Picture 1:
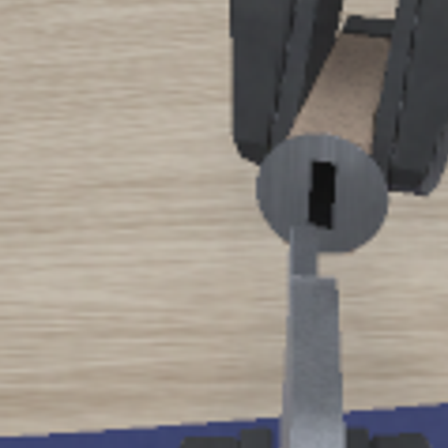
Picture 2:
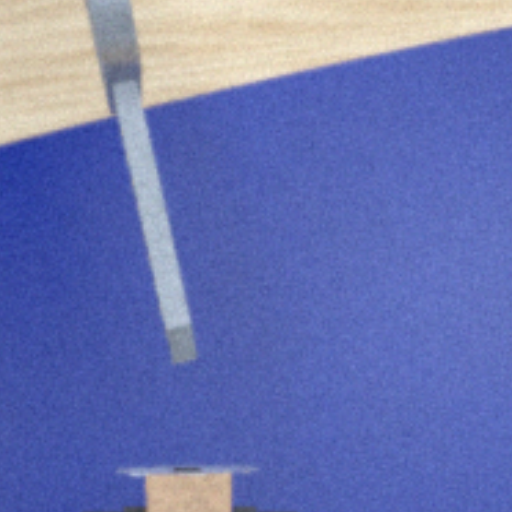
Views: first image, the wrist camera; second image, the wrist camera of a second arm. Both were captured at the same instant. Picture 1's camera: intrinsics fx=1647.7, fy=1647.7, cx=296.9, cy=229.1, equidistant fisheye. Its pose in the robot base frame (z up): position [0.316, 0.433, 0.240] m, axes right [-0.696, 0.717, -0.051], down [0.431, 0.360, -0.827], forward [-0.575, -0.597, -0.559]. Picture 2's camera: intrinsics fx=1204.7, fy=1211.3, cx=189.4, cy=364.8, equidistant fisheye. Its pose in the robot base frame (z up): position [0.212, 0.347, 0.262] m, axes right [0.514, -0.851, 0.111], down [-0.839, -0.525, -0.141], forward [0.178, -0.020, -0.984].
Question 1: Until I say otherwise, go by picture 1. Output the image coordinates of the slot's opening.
[321, 195]
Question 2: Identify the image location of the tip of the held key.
[301, 242]
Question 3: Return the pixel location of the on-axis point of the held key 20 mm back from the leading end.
[302, 364]
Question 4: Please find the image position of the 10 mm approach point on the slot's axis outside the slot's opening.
[301, 245]
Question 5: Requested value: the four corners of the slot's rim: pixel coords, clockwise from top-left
[311, 159], [336, 163], [332, 229], [307, 226]
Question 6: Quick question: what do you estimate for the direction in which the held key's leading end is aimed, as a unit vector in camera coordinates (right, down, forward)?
[0.00, -0.48, 0.88]
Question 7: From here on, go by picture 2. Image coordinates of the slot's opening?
[186, 470]
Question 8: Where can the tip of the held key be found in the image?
[185, 361]
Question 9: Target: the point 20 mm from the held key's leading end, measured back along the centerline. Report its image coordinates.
[136, 145]
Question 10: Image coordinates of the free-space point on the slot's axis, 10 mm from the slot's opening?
[184, 357]
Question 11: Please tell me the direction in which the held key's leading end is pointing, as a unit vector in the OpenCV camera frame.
[0.22, 0.98, -0.02]
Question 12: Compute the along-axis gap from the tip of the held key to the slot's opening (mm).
10 mm
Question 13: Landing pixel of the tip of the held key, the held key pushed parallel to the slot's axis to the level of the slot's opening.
[187, 470]
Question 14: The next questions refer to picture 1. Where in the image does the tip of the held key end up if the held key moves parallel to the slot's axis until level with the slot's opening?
[321, 194]
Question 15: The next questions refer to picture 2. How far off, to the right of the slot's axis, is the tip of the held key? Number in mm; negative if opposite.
0
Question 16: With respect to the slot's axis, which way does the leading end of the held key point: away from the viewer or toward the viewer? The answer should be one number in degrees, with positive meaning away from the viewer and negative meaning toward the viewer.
1
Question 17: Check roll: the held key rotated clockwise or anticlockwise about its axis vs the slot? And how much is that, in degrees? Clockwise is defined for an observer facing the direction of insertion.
0 degrees
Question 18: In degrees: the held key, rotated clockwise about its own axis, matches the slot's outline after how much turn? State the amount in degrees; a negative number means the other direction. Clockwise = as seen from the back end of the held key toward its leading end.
0
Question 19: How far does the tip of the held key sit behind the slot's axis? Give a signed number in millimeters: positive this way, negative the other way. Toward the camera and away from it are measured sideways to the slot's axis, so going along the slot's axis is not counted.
0
